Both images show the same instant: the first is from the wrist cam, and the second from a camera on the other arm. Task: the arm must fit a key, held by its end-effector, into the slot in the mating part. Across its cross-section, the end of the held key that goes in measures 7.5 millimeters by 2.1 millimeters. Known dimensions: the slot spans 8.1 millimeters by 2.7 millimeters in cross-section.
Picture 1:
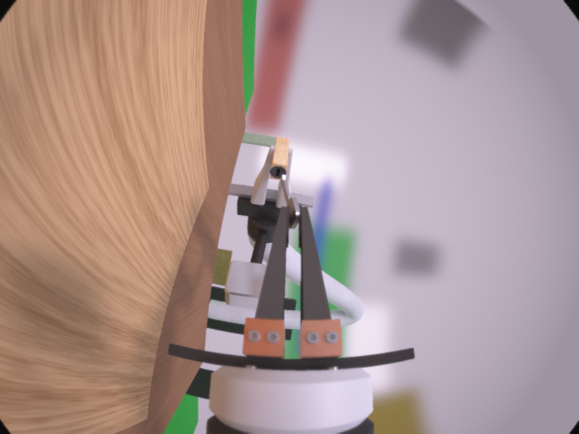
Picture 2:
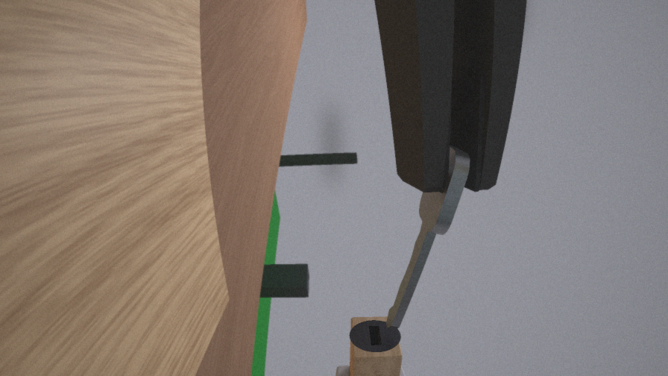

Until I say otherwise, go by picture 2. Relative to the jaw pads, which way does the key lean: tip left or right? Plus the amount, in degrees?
13.2° left
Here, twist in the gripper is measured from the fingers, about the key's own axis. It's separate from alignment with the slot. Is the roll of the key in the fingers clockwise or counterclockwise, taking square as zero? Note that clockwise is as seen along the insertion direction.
Clockwise
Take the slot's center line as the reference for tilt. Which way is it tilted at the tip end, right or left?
left
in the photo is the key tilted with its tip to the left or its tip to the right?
left
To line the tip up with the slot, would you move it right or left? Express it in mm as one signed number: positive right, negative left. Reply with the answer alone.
-3.8
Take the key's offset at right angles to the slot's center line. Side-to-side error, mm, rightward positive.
3.8 mm
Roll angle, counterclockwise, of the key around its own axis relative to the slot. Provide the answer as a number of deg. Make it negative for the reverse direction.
-3.2
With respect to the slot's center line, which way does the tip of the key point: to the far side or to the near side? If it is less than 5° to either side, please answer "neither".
neither
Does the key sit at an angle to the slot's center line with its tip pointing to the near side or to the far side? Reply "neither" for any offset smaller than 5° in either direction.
neither
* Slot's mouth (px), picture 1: [278, 172]
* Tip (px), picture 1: [282, 175]
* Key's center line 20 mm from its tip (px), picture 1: [287, 193]
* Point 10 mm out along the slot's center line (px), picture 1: [277, 180]
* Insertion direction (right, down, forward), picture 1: [0.04, -0.80, 0.60]
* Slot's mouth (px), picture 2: [375, 335]
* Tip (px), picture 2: [390, 326]
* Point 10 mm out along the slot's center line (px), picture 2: [377, 304]
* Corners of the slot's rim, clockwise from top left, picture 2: [368, 326], [378, 326], [381, 345], [371, 345]
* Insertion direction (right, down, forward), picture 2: [0.00, 0.96, 0.28]
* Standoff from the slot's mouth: 2.9 mm
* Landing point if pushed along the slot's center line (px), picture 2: [389, 335]
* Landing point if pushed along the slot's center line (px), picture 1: [282, 173]
